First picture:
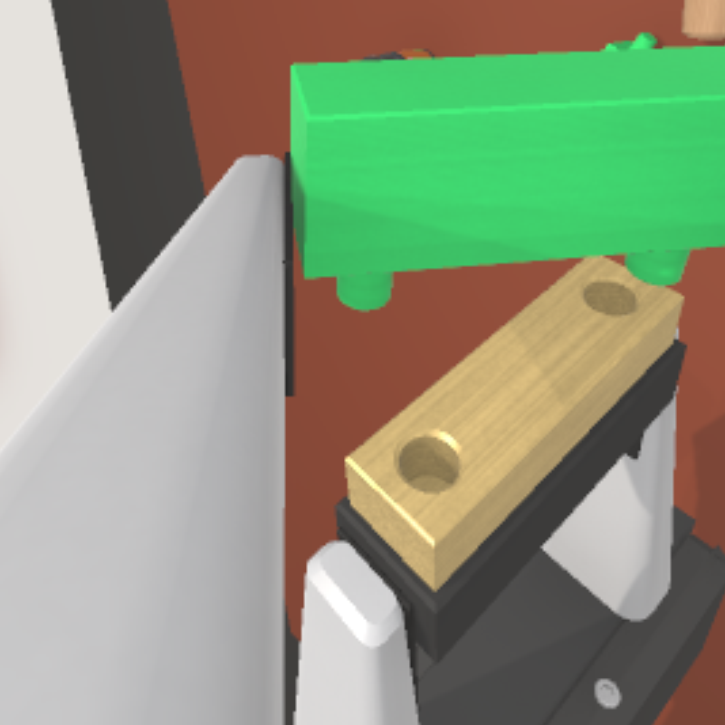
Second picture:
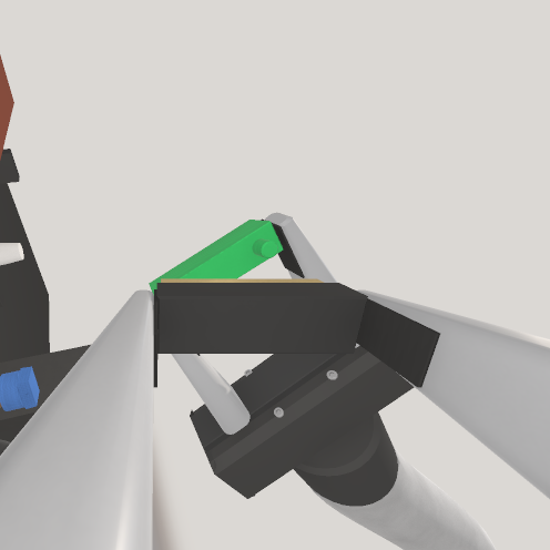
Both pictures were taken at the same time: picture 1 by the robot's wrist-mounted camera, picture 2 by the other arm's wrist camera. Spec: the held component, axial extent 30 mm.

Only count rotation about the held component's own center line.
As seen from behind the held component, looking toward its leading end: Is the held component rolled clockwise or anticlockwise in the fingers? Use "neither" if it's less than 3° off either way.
anticlockwise
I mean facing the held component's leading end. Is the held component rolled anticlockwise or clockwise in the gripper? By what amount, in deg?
clockwise, 6°
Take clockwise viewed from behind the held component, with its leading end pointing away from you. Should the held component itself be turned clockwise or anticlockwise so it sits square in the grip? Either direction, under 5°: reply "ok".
clockwise
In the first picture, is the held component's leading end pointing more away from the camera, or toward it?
away
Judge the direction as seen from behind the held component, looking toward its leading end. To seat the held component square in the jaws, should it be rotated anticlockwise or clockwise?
clockwise
